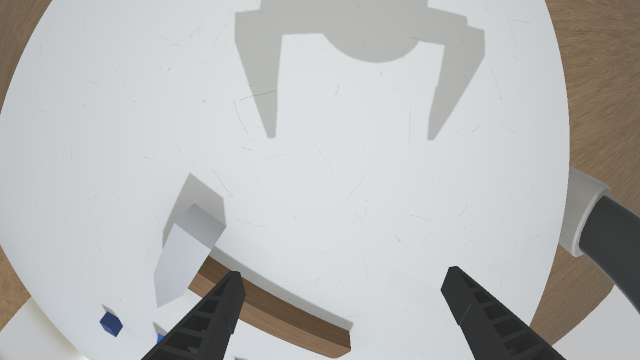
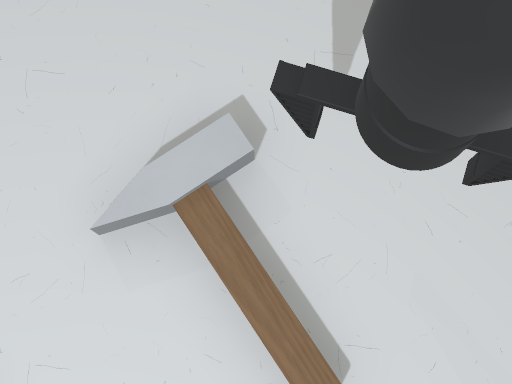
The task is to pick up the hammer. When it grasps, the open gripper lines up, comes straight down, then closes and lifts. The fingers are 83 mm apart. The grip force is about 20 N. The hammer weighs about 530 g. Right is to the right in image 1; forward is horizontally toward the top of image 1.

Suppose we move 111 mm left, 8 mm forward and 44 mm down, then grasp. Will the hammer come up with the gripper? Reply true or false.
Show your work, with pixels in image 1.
Open fingertips: [118, 205] and [216, 212]
Their height above the table: 21 mm
Way in: clear.
The fingers overlap it by 7 mm from their tips.
They only catch its edge, so the first finger pushes it aside.
Answer: false

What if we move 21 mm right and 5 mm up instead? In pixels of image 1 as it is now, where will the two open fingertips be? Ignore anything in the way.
[292, 296] and [487, 279]

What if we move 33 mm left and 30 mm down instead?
[200, 238] and [359, 243]
